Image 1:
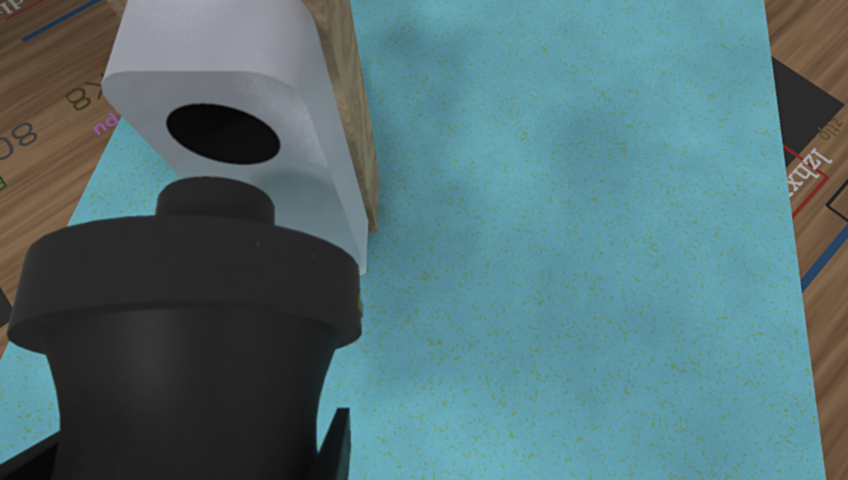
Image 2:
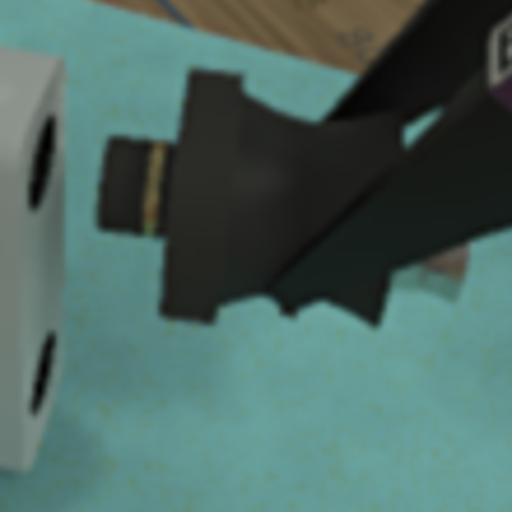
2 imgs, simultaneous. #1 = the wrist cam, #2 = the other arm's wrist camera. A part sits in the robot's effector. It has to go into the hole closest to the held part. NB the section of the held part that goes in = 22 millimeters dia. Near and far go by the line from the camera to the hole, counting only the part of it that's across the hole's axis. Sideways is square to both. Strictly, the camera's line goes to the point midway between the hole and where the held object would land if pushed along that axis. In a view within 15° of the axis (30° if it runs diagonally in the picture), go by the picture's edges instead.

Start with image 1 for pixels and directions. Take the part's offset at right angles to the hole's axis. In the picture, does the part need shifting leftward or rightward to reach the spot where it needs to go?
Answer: It needs shifting leftward.
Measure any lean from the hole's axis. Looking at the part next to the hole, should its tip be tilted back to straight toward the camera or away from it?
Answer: Its tip should be tilted back toward the camera.
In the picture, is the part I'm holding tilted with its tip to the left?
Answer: Yes
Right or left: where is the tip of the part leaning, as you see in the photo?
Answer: left
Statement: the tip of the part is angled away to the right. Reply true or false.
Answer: false
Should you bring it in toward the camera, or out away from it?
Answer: In toward the camera
